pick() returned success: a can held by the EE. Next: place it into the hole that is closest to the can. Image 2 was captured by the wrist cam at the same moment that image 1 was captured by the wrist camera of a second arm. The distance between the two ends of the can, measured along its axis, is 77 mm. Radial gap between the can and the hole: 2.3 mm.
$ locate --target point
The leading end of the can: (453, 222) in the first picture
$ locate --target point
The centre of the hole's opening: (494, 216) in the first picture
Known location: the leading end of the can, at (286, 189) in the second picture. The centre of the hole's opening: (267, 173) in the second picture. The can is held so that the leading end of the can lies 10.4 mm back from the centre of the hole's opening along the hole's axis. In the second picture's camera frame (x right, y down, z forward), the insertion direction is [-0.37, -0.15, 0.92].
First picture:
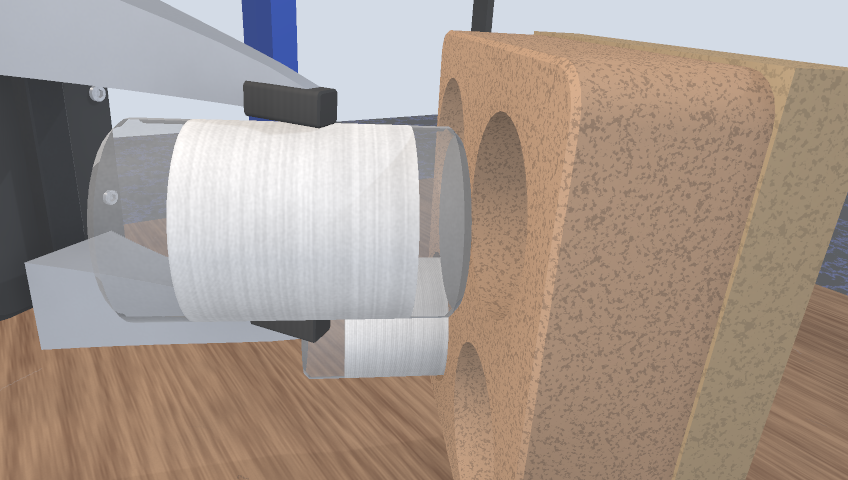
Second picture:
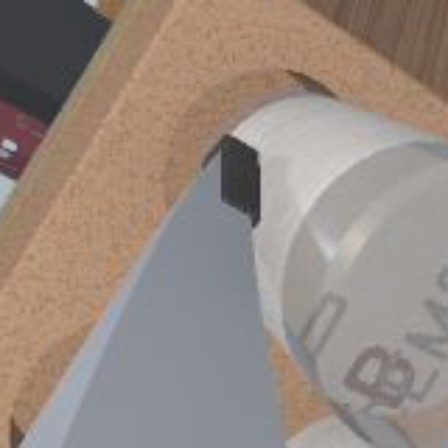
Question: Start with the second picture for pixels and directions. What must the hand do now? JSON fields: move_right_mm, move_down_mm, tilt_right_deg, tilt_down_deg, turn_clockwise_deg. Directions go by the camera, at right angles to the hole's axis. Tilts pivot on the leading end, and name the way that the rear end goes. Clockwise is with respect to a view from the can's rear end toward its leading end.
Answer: {"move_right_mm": -1.3, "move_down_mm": -1.4, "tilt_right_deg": 0, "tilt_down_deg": 0, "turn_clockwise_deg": 0}
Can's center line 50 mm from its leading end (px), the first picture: (247, 221)
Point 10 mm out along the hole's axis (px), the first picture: (455, 216)
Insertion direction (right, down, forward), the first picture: [0.99, 0.00, 0.14]
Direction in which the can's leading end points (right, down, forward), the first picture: [0.99, 0.00, 0.13]
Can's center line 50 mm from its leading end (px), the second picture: (383, 258)
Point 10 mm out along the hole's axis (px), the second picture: (281, 183)
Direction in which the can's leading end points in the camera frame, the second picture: [-0.37, -0.16, 0.92]
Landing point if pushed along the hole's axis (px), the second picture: (272, 178)
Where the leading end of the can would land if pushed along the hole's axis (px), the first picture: (493, 222)

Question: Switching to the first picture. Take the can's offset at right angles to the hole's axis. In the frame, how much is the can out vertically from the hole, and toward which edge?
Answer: 1.6 mm, toward the bottom edge

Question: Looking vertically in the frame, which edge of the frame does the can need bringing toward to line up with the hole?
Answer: The top edge
